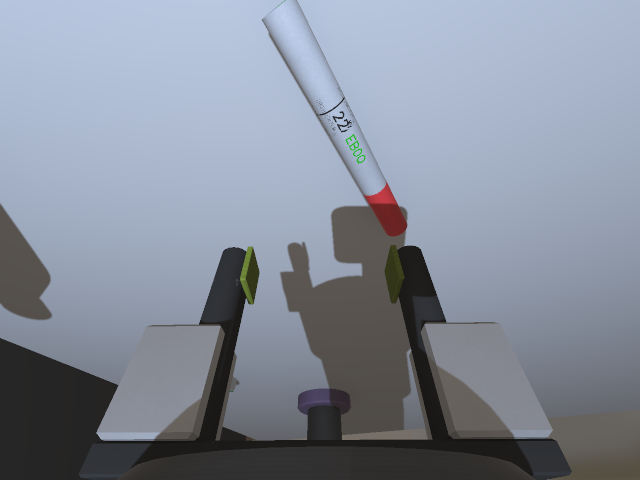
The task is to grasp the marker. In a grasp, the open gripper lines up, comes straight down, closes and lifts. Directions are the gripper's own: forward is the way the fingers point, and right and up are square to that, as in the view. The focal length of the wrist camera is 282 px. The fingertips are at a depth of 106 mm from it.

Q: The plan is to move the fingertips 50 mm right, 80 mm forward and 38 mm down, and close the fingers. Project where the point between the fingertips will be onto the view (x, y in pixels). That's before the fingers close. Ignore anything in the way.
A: [395, 206]

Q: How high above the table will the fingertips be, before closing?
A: 6 mm

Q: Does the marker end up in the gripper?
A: Yes
